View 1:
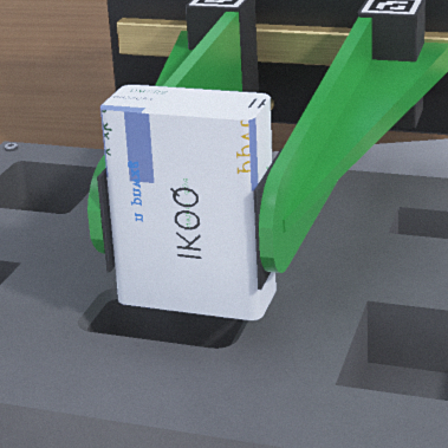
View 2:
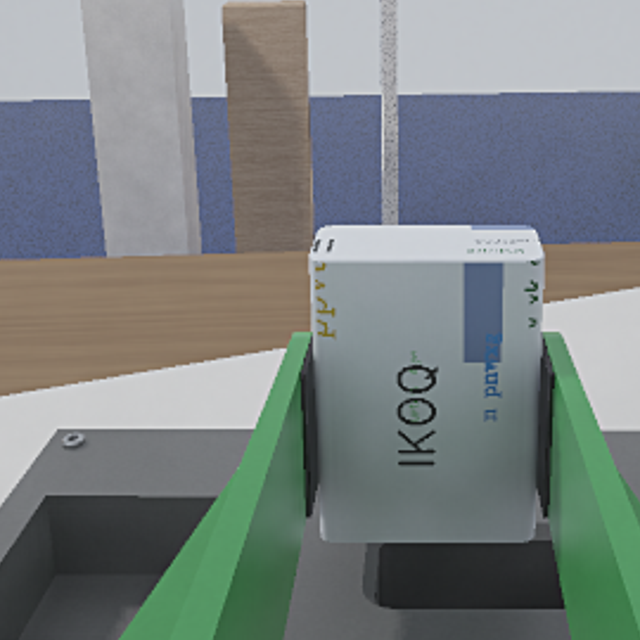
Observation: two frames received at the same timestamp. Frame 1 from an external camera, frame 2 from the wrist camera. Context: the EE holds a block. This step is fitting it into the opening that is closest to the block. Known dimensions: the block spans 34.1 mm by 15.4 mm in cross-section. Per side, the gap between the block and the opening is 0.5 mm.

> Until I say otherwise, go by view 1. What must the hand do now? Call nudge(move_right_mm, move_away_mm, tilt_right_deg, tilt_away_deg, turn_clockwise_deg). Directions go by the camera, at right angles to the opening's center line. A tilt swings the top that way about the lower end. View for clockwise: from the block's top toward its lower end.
nudge(-7.7, 5.3, 0, 0, 0)
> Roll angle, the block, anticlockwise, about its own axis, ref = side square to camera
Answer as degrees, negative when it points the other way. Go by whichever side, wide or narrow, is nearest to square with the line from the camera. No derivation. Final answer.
-20
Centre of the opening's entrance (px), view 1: [165, 316]
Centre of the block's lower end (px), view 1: [197, 295]
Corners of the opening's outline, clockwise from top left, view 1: [110, 290], [247, 307], [226, 345], [82, 325]
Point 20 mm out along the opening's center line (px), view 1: [159, 240]
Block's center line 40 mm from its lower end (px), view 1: [187, 133]
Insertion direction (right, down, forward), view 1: [0.04, 0.92, 0.39]
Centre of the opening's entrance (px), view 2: [483, 562]
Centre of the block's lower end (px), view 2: [427, 512]
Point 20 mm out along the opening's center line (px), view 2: [485, 456]
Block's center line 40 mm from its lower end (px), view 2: [427, 286]
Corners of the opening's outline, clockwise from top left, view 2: [379, 529], [581, 530], [598, 599], [373, 599]
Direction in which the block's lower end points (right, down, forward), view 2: [0.00, 0.96, 0.27]
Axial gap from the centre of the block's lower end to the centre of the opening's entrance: 8 mm
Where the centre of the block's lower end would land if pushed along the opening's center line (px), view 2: [427, 554]
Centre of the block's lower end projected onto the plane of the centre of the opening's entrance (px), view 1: [199, 326]
